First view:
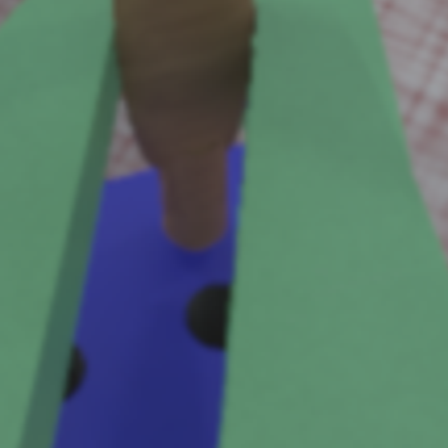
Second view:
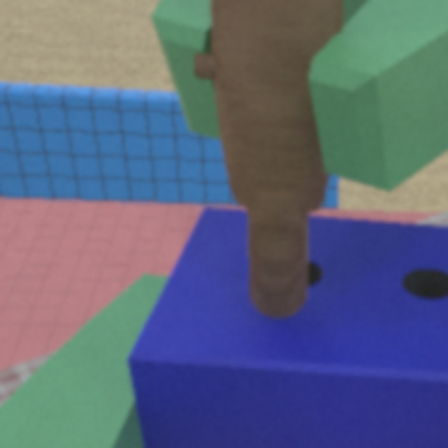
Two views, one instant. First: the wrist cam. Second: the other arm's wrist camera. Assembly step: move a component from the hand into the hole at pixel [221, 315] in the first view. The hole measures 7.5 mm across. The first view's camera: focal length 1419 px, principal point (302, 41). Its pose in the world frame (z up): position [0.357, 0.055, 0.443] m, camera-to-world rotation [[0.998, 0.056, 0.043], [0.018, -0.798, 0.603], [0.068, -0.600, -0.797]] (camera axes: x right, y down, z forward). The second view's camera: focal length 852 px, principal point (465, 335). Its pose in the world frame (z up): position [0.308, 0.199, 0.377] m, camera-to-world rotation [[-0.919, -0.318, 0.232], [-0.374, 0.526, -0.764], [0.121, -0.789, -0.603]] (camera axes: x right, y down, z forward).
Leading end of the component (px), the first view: (195, 227)
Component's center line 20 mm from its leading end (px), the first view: (189, 108)
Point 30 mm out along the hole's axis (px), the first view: (240, 151)
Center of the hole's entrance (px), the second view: (294, 273)
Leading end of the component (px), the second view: (278, 303)
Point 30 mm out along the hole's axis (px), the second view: (286, 43)
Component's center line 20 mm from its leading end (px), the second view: (278, 156)
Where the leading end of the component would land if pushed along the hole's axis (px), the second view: (279, 314)
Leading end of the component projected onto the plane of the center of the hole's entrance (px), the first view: (195, 235)
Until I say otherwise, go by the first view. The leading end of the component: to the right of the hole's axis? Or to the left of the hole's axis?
Left
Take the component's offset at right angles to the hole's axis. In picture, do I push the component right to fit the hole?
Yes
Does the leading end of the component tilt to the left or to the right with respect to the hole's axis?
Right
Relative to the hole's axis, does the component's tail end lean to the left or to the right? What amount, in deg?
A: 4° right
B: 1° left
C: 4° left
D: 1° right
C
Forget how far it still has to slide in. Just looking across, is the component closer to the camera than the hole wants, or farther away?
farther away
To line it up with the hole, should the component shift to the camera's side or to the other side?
the camera's side
